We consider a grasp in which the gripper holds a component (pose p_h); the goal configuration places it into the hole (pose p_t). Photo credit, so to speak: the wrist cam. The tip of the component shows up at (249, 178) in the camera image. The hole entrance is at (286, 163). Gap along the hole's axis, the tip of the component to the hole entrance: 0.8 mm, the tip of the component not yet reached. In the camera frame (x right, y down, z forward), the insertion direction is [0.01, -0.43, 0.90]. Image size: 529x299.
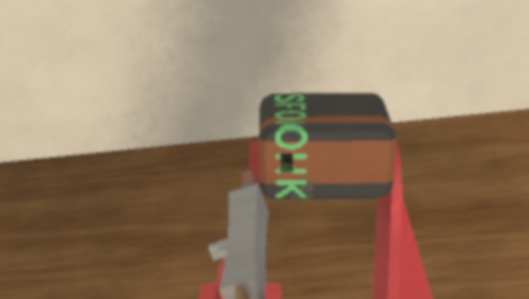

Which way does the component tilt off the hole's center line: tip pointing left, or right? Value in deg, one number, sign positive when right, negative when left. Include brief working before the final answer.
Tip at (249, 178)
30 mm back along its center line: (246, 258)
If it were straight, that would be at (246, 258)
The difference has a component of 0.2 px left
At about 6.13 px/mm, that's 0.2 / 6.13 = 0.0 mm
Its rear end leans asin(0.0 / 30) = 0° that way
Final answer: 0
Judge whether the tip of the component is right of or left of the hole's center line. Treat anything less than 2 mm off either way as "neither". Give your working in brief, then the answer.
Tip at (249, 178), hole at (286, 163)
Gap along the axis ≈ 0.8 mm
Pushed straight in, it lands at (249, 177)
Its miss has a component of 36.7 px left
Scale that way ≈ 5.13 px/mm
Offset = 36.7 / 5.13 = 7.2 mm
Final answer: left
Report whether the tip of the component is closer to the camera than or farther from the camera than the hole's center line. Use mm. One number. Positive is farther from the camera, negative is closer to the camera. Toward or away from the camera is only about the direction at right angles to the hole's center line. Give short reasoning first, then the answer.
Tip at (249, 178), hole at (286, 163)
Gap along the axis ≈ 0.8 mm
Pushed straight in, it lands at (249, 177)
Its miss has a component of 13.9 px farther from the camera
Scale that way ≈ 4.64 px/mm
Offset = 13.9 / 4.64 = 3.0 mm
Final answer: 3.0
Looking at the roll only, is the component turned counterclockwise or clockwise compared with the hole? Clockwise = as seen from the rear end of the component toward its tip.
counterclockwise
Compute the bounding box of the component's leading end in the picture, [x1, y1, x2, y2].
[242, 169, 257, 188]
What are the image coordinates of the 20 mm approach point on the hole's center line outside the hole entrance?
(288, 211)
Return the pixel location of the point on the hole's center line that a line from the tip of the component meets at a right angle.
(286, 164)
